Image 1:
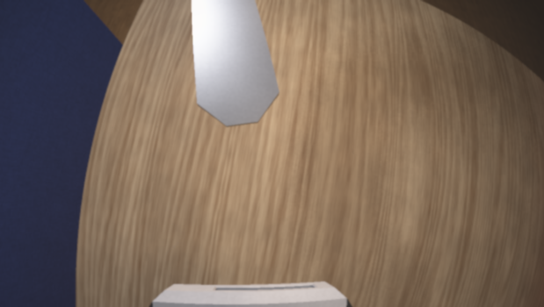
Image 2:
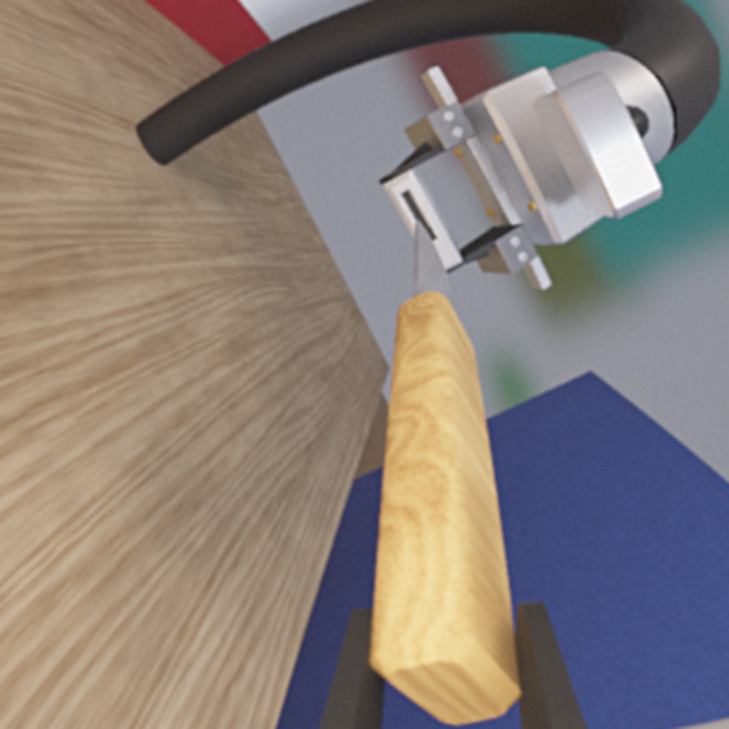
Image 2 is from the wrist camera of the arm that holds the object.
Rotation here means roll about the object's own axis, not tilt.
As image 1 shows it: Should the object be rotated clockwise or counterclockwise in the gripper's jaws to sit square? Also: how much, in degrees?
counterclockwise, 24 degrees

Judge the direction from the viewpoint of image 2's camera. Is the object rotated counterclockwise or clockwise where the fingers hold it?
counterclockwise
